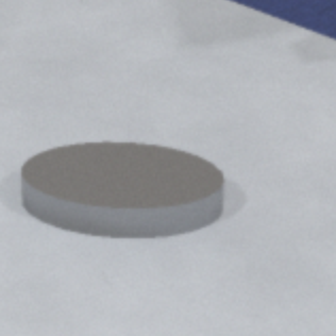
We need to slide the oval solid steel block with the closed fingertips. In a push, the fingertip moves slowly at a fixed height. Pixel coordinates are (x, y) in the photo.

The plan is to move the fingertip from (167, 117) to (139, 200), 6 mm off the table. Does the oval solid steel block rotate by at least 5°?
Yes.
